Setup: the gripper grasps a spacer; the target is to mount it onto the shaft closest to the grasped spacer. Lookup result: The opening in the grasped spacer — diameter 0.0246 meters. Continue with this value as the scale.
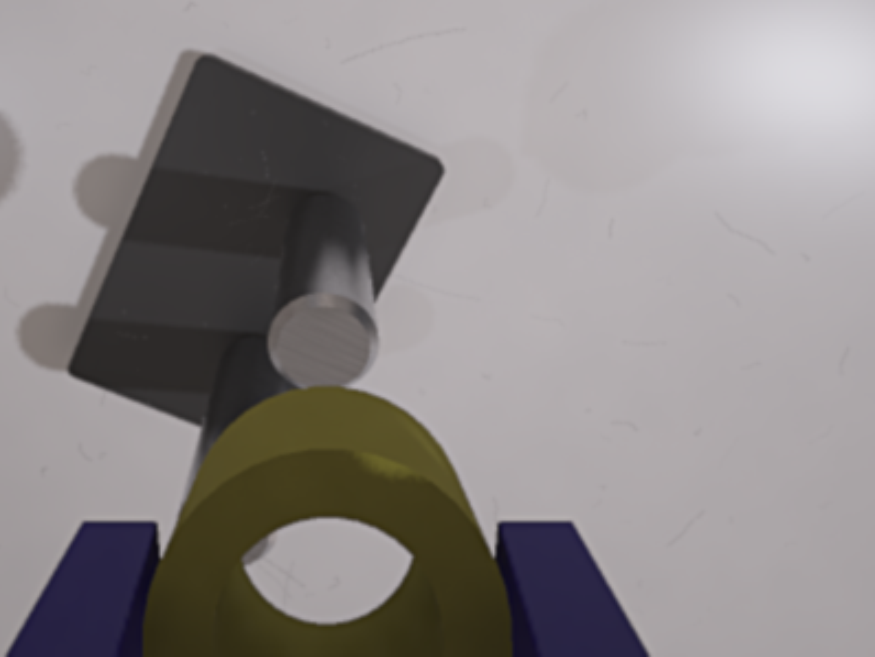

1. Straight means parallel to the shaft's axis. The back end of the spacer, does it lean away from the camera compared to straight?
No
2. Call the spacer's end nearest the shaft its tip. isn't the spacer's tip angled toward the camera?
no
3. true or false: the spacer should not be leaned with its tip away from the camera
true
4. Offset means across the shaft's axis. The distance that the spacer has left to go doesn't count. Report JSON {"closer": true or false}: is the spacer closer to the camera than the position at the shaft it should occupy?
{"closer": true}
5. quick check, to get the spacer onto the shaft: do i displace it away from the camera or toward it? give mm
away from the camera, 1.1 mm
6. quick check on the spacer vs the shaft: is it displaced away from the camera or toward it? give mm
toward the camera, 1.1 mm
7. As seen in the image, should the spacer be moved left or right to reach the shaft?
Left
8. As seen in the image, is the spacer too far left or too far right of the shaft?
Too far right
